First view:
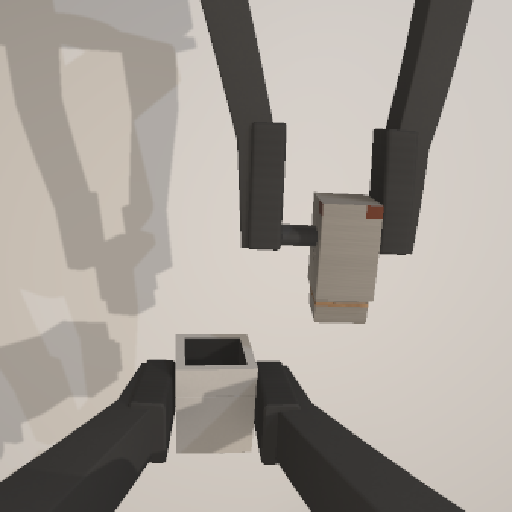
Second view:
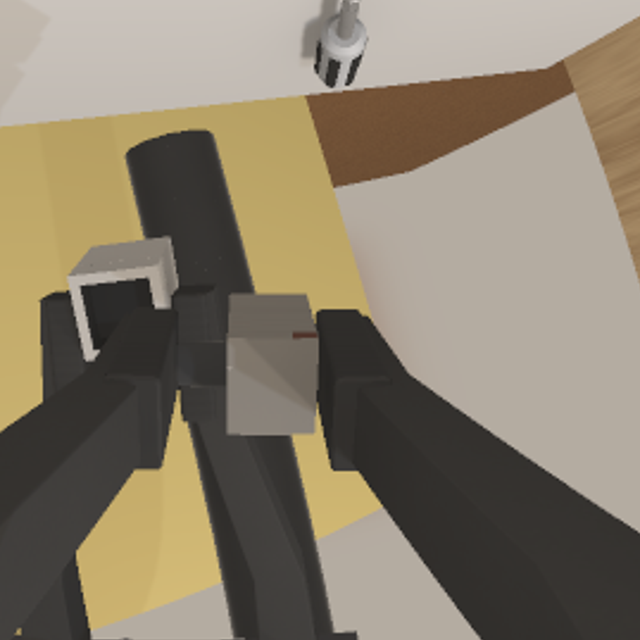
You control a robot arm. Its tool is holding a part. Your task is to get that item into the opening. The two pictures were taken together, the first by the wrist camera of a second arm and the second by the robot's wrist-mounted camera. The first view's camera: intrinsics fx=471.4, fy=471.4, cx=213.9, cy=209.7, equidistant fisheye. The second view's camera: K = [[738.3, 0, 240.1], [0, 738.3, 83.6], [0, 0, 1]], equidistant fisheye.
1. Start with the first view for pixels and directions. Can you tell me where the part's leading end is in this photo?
[336, 313]

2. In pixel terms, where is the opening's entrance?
[214, 350]

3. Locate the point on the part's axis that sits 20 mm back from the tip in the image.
[343, 243]

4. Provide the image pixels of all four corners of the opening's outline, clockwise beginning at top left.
[185, 338], [239, 338], [246, 363], [186, 364]

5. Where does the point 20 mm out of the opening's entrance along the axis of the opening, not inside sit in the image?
[216, 283]

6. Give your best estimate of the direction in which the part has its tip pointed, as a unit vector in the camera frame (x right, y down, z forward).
[-0.03, 0.98, 0.18]

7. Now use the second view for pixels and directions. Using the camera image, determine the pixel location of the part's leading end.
[266, 324]

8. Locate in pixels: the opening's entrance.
[120, 314]

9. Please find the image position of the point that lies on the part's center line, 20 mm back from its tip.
[269, 361]

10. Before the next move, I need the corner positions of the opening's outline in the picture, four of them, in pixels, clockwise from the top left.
[80, 286], [147, 278], [160, 342], [94, 349]

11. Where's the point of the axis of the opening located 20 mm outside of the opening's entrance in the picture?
[104, 346]

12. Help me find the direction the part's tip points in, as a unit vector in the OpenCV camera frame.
[0.00, -0.03, 1.00]

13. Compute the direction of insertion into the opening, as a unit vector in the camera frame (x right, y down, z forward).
[0.00, -0.03, 1.00]

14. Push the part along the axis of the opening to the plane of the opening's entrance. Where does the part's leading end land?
[265, 306]

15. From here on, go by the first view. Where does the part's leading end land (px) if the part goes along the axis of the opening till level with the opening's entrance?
[331, 351]

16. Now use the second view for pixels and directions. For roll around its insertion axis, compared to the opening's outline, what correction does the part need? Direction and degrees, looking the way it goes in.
Counterclockwise 9°

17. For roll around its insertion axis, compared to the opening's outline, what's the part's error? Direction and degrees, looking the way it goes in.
Clockwise 9°

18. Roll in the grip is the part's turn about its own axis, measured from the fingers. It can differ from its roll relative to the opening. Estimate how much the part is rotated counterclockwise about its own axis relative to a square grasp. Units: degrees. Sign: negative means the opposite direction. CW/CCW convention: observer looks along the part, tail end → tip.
0

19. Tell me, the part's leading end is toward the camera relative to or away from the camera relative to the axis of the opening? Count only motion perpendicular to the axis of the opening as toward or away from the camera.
toward

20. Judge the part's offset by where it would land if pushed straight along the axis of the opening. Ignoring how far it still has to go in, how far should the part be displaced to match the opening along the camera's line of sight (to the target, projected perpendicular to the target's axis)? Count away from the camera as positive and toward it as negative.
+9.1 mm

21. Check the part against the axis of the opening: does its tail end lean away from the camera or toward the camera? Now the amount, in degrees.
0°
